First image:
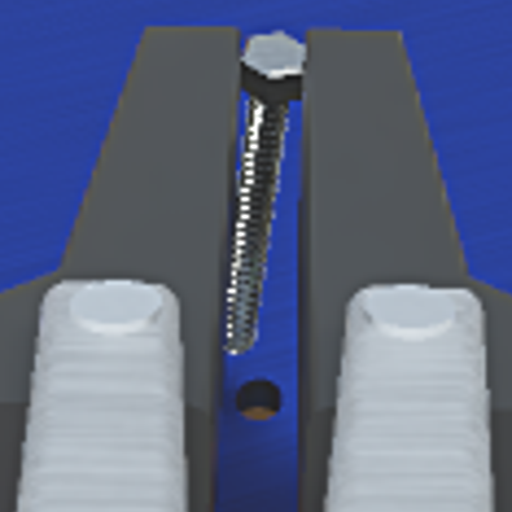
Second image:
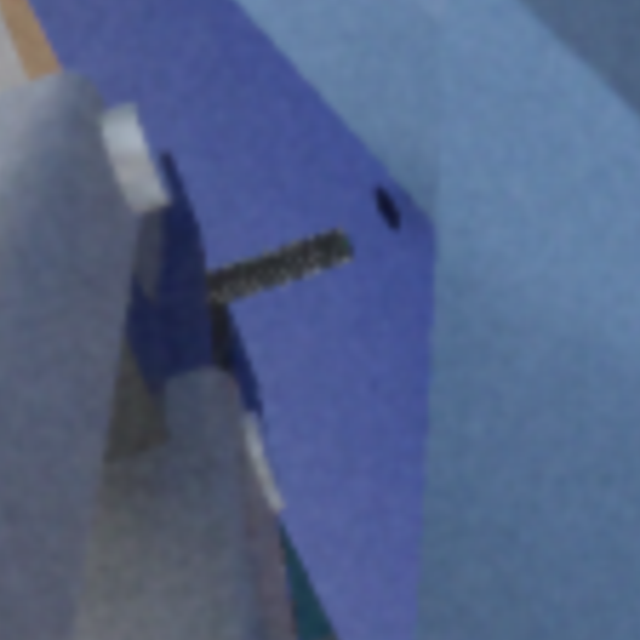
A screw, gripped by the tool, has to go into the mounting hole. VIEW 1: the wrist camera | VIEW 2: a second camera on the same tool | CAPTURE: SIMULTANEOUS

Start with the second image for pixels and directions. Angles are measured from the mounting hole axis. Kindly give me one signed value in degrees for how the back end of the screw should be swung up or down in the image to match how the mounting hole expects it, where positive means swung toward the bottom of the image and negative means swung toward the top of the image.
+7°

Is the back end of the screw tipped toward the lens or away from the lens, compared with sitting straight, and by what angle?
Away from the lens, 5°

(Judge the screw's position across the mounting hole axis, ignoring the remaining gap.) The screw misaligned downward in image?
Yes

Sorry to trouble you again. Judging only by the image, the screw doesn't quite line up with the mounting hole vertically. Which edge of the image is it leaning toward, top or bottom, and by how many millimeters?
Bottom, 1 mm

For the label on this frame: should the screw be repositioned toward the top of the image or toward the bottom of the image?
Top

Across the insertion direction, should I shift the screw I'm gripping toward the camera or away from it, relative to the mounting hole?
I should shift it toward the camera.

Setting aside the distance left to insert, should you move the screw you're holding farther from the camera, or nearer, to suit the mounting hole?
Nearer
